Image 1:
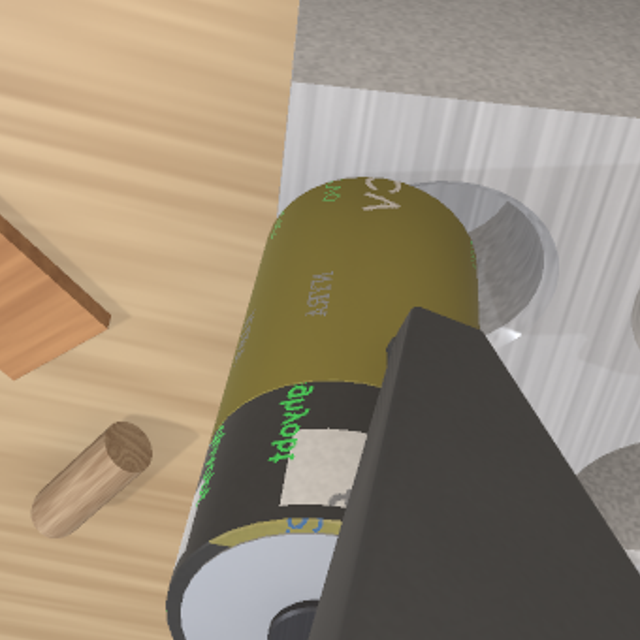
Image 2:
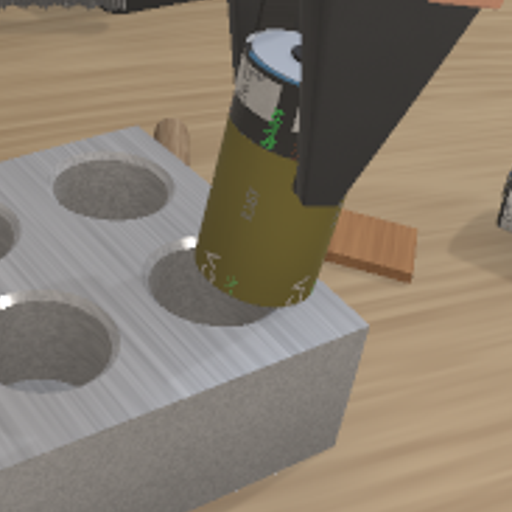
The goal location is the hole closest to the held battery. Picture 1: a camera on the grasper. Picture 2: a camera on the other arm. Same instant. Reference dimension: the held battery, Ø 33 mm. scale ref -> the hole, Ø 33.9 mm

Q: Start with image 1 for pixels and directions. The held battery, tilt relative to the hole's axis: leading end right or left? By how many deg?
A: Right, 5 degrees

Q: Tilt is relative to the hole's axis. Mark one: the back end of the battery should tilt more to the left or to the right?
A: right

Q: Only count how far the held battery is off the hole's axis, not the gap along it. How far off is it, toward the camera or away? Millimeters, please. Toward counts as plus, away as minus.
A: +4.9 mm

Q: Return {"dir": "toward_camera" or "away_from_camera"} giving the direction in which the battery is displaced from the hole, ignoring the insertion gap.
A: {"dir": "toward_camera"}

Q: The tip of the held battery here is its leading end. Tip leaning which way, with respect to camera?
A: Away from the camera.

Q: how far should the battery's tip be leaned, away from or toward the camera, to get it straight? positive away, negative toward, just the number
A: -4°

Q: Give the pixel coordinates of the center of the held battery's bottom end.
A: (369, 266)

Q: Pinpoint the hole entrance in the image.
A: (439, 277)

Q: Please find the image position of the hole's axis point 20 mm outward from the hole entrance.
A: (450, 372)

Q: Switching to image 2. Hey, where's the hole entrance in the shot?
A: (213, 279)

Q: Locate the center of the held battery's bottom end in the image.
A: (254, 267)

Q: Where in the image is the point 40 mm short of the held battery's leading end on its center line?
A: (293, 137)

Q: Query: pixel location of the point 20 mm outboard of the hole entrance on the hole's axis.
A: (222, 215)

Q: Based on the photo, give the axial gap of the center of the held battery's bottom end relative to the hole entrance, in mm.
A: 1.8 mm

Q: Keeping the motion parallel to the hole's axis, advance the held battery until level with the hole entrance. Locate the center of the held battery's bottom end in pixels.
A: (253, 273)

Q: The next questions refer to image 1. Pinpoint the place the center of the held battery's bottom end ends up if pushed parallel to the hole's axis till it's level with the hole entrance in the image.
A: (369, 258)

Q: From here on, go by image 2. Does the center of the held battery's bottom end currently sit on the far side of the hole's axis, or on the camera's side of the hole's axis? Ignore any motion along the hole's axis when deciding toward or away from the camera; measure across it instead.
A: Far side

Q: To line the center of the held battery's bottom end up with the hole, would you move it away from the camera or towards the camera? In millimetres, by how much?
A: Towards, 5.8 mm
